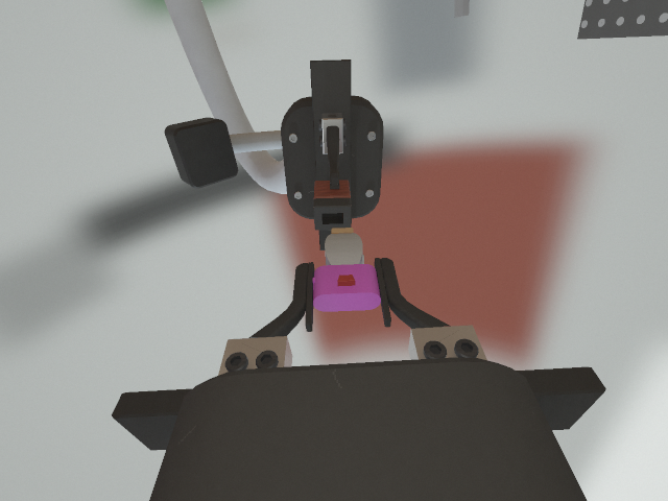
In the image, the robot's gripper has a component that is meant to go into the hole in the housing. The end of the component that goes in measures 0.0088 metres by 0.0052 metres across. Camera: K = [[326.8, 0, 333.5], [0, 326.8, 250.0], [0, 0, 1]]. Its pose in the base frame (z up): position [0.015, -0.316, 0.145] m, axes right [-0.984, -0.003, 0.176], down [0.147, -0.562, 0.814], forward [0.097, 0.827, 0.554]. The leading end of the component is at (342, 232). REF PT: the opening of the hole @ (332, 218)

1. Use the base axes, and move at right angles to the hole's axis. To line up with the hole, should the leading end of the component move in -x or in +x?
+x

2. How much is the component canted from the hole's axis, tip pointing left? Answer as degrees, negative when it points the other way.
0.0

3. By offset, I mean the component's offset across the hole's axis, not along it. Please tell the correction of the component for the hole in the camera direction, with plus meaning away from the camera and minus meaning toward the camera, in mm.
-3.3 mm

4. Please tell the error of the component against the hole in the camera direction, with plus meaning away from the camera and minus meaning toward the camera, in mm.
+3.3 mm

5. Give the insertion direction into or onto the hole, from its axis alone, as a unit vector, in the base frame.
[0.00, 0.99, -0.10]

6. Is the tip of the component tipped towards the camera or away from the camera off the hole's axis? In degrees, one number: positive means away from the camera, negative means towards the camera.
0.0

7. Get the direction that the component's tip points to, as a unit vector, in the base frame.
[0.00, 0.99, -0.10]

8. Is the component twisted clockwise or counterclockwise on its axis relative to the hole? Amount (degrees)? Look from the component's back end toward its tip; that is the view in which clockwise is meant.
Counterclockwise, 0.8 degrees

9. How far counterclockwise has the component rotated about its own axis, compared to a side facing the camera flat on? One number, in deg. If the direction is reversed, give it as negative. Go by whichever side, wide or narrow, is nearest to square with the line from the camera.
-2.1

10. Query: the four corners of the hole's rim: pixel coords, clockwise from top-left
(321, 213), (343, 213), (343, 223), (322, 224)

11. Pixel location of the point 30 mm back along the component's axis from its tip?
(345, 284)

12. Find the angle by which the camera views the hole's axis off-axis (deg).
34.6 degrees

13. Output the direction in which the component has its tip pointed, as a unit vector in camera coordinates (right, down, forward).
[-0.02, -0.64, 0.76]

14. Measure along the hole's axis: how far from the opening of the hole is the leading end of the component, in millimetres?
5.5 mm

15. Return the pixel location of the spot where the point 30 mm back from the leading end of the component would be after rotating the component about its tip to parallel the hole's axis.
(345, 284)

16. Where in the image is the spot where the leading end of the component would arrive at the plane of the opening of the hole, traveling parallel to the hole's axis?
(341, 224)

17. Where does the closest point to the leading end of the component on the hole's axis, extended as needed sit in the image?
(333, 226)
